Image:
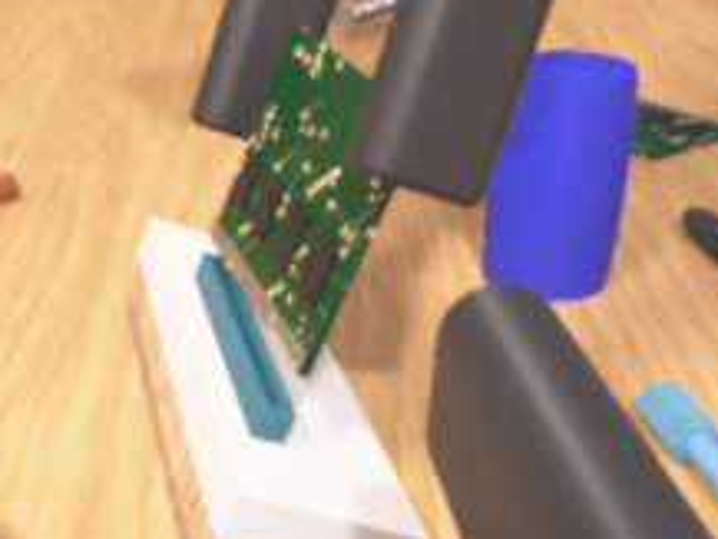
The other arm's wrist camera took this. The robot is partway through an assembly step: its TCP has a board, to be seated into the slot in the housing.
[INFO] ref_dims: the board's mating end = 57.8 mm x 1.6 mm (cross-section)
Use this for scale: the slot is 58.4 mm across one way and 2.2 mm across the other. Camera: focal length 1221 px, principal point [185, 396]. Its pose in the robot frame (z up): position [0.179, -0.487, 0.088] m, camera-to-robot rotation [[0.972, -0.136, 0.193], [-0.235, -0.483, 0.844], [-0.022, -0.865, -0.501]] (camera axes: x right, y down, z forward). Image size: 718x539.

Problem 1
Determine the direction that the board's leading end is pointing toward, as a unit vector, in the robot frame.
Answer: [-0.38, 0.00, -0.92]
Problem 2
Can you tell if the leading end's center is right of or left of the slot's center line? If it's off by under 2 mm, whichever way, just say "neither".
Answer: neither
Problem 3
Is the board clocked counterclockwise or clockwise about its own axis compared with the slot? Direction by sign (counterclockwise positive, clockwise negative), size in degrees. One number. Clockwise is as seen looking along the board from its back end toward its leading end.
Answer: 5
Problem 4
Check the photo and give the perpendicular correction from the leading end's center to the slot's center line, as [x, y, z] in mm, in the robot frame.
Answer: [0.2, -0.2, -0.1]
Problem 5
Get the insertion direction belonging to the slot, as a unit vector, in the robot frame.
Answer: [-0.38, 0.04, -0.93]
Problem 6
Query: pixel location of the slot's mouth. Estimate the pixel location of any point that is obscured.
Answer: [245, 322]
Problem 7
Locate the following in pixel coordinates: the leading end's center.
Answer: [252, 301]
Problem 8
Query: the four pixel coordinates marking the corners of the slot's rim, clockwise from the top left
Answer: [213, 256], [223, 259], [285, 405], [272, 401]
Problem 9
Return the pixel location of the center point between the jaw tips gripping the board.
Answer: [310, 160]
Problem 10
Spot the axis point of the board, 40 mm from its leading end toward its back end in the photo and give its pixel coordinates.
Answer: [345, 85]
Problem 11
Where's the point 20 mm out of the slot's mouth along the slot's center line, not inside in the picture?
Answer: [289, 221]
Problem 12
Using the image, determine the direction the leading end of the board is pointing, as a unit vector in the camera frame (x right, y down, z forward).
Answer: [-0.35, 0.85, 0.39]
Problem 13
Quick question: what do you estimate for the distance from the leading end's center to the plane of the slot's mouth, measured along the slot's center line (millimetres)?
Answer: 4 mm
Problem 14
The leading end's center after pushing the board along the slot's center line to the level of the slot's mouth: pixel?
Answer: [244, 321]
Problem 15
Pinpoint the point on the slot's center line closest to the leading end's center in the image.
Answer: [254, 302]
